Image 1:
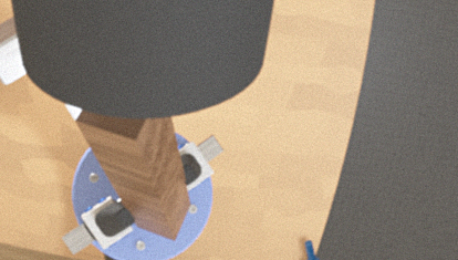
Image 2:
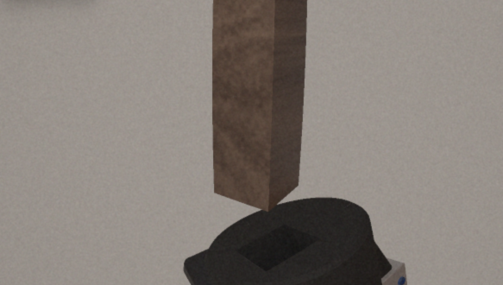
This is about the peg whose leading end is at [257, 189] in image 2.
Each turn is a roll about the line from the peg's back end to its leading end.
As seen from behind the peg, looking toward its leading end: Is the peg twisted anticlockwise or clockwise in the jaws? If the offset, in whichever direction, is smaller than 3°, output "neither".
Clockwise
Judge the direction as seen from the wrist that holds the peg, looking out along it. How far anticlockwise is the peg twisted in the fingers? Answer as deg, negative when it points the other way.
-32
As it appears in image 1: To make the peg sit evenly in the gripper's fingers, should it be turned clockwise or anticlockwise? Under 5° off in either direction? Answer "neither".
Clockwise
